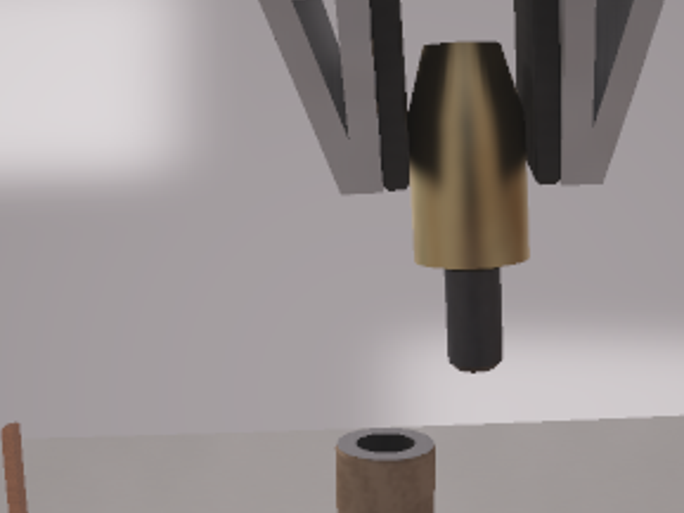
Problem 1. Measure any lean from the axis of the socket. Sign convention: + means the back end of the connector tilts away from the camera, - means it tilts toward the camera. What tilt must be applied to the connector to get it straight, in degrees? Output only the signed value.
+2
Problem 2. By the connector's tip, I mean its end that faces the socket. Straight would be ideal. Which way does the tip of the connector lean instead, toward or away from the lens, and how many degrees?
Away from the lens, 2°
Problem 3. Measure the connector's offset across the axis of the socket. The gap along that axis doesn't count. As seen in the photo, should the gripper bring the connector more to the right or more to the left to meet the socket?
It should bring it more to the left.
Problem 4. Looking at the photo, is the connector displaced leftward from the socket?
No
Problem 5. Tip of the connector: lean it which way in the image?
Left
